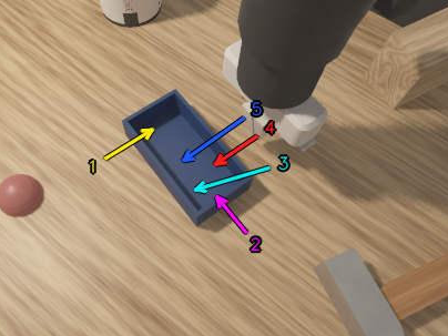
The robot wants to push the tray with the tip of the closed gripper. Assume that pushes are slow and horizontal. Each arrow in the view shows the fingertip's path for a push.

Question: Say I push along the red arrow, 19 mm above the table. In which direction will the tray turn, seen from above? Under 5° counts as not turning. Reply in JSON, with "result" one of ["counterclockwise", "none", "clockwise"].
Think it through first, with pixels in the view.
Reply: The push goes from [256, 136] to [215, 164].
In the view, it goes mostly left.
The center of mass is at [185, 156].
The push's line passes below the center of mass.
Pushing left, below the center of mass, turns it clockwise.
Answer: {"result": "clockwise"}
